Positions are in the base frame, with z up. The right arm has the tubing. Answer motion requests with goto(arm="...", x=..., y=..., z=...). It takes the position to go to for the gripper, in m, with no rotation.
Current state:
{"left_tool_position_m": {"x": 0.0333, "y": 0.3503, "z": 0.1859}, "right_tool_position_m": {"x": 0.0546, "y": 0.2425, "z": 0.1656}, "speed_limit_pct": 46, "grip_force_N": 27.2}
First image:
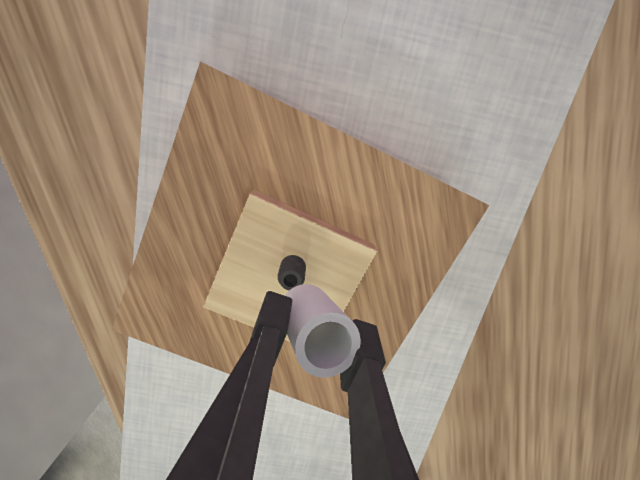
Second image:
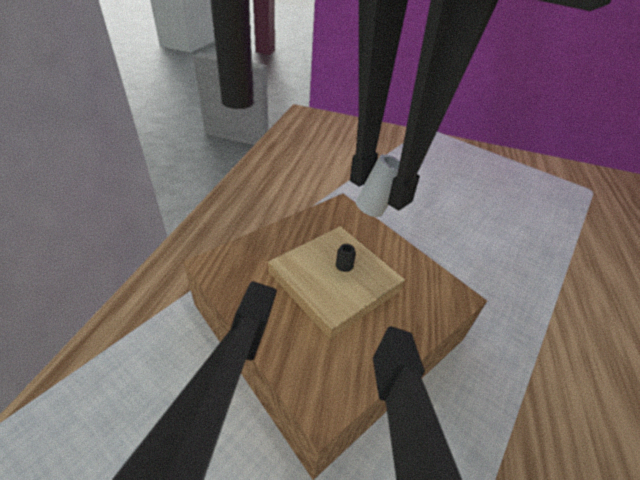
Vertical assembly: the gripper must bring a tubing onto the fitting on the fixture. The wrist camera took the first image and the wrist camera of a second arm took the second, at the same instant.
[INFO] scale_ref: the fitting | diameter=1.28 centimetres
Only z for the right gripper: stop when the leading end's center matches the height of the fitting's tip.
goto(arm="right", x=0.0546, y=0.2425, z=0.1317)
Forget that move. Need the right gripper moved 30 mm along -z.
goto(arm="right", x=0.0546, y=0.2425, z=0.1356)
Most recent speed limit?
46%
